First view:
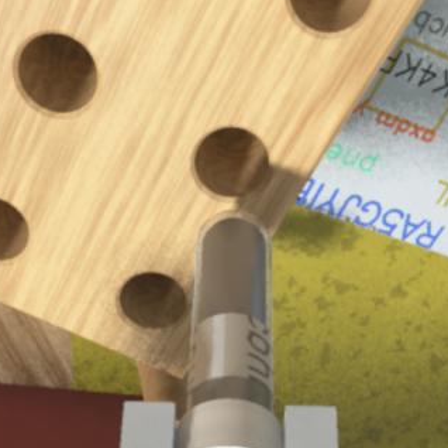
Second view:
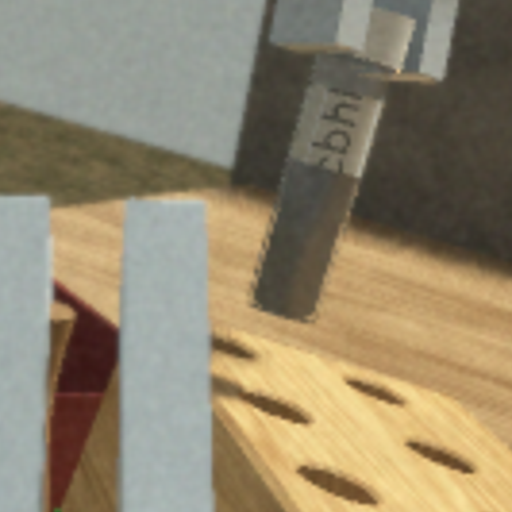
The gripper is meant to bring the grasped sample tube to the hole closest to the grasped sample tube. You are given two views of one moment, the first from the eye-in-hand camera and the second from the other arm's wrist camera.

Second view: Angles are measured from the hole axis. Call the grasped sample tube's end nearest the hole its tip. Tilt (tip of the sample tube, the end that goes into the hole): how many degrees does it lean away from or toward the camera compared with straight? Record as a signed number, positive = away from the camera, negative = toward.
-5°

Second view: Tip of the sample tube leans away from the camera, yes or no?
No

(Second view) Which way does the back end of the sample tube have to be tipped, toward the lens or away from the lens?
Toward the lens

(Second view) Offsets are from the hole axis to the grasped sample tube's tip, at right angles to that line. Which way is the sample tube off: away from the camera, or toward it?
away

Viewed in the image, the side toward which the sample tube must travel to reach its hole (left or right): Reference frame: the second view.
Right

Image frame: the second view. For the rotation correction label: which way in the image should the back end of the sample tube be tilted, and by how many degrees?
Right, 6°

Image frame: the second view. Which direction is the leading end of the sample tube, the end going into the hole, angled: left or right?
right
